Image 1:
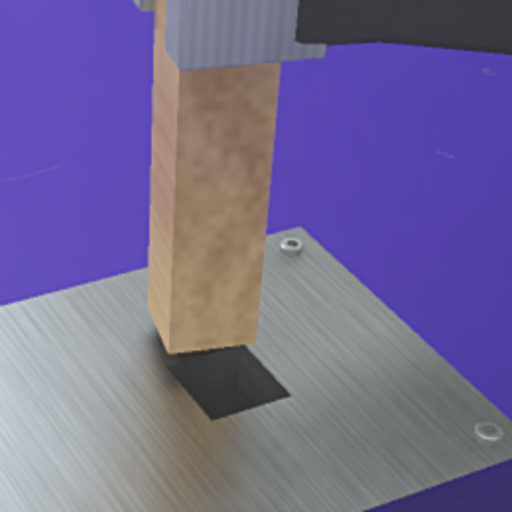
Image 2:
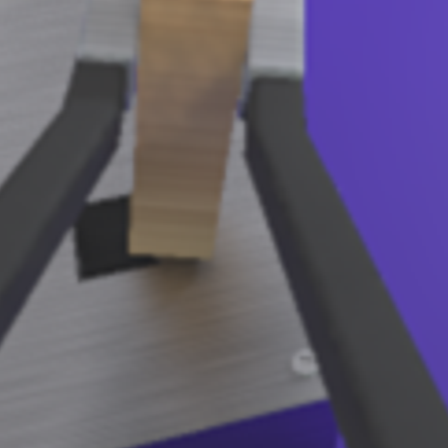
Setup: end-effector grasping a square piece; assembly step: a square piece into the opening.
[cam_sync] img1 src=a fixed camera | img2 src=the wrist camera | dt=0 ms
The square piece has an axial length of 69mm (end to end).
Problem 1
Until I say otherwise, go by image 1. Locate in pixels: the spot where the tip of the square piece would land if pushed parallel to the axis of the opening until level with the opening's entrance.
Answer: [198, 341]
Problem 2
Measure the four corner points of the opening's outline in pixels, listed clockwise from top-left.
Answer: [165, 366], [243, 343], [292, 396], [211, 421]
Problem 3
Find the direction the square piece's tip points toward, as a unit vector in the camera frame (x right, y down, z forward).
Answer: [0.02, 0.75, 0.66]
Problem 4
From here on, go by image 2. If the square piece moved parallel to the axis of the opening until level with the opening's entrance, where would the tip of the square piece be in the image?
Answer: [175, 226]
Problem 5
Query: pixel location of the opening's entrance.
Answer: [114, 234]
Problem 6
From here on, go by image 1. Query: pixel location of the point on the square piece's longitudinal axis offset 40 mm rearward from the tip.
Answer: [214, 78]
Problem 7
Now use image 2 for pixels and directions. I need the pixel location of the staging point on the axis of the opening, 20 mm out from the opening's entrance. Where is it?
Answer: [104, 177]
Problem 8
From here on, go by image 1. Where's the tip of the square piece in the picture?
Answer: [200, 324]
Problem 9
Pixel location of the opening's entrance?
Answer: [228, 381]
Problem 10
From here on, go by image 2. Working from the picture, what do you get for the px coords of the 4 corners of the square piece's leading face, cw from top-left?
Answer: [139, 177], [217, 184], [212, 259], [129, 252]
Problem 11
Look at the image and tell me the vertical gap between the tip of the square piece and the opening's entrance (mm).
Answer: 3.3 mm
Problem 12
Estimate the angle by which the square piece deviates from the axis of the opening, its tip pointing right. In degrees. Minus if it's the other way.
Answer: -5
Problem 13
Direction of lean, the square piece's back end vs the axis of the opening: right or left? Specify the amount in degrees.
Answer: Right, 5 deg
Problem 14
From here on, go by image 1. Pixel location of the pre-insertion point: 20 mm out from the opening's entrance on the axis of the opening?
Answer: [243, 273]
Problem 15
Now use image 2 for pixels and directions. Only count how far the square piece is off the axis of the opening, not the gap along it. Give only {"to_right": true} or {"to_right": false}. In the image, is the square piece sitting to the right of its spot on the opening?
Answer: {"to_right": true}
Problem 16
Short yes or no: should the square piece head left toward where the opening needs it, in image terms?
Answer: Yes
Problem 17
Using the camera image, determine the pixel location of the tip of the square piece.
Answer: [174, 217]
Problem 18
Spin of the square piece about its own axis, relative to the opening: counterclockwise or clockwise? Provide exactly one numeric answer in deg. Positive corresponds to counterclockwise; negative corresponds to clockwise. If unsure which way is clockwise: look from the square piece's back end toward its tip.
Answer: -15
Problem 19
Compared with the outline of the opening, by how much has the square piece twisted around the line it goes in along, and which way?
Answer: Clockwise, 15°.
